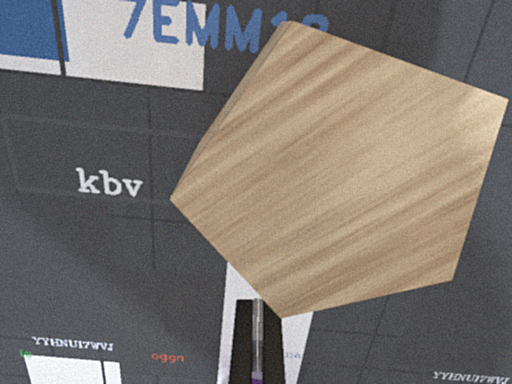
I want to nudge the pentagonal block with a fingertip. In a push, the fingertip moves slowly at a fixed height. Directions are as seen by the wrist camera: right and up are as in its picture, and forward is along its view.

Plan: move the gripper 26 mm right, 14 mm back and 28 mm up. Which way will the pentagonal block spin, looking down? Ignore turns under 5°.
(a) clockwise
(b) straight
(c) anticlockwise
c

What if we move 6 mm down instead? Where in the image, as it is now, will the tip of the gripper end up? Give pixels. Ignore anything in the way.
[258, 332]

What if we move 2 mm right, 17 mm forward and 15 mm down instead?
[263, 338]

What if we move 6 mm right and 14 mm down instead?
[276, 353]

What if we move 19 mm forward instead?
[257, 296]

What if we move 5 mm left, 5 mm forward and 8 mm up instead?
[243, 288]

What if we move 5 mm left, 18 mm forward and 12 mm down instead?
[245, 328]
